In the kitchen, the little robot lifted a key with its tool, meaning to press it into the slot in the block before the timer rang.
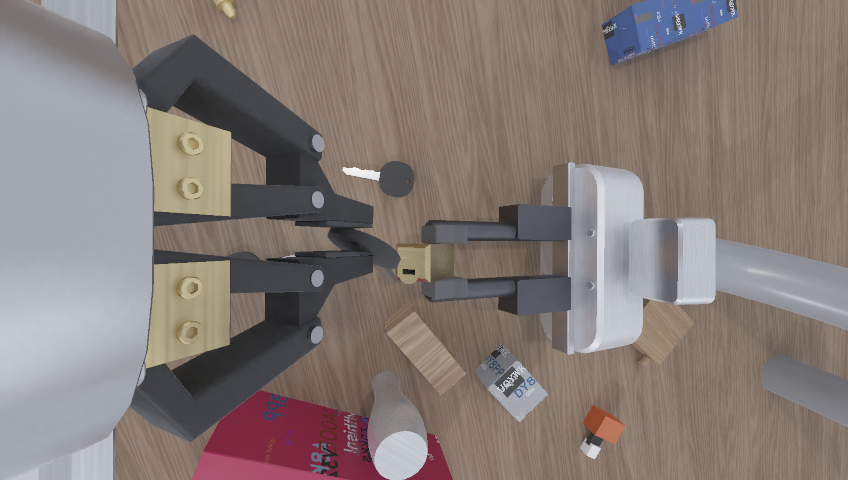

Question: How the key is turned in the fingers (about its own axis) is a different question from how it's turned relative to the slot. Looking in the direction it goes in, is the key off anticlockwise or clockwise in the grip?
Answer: clockwise
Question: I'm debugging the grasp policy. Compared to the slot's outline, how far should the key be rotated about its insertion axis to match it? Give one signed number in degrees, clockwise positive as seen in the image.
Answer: -13°
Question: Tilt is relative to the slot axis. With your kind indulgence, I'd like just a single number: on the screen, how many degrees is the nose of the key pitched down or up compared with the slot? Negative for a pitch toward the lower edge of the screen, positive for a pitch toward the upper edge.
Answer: -20°
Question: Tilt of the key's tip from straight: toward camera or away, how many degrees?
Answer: Away, 20°
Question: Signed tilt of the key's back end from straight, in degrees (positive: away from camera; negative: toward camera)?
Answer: -20°
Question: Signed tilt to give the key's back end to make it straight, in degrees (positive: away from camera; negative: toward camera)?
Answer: +20°
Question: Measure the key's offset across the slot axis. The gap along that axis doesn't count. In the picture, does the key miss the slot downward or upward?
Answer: It misses downward in the picture.
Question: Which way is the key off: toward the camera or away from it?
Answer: Toward the camera, 2.1 mm.
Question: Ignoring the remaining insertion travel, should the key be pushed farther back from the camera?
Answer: Yes.
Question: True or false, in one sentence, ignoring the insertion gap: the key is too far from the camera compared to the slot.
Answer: False, it is not too far from the camera.
